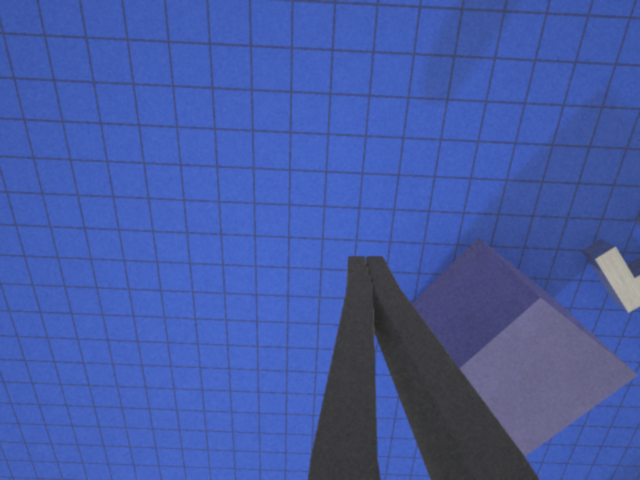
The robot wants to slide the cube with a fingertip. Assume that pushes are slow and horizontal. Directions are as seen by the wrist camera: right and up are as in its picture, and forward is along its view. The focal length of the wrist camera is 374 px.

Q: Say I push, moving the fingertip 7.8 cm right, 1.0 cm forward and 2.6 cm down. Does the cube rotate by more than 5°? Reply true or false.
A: true

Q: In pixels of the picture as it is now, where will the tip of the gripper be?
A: [550, 334]

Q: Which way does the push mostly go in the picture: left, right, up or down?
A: right

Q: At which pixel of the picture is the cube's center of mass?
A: [499, 340]

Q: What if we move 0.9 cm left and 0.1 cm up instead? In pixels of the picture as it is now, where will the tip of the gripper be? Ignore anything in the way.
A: [341, 271]

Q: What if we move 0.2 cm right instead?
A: [370, 274]

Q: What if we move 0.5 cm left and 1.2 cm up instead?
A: [353, 244]

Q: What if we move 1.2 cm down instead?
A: [364, 306]

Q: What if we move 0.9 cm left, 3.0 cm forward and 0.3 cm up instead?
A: [339, 262]

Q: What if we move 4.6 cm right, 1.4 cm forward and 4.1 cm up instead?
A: [467, 174]
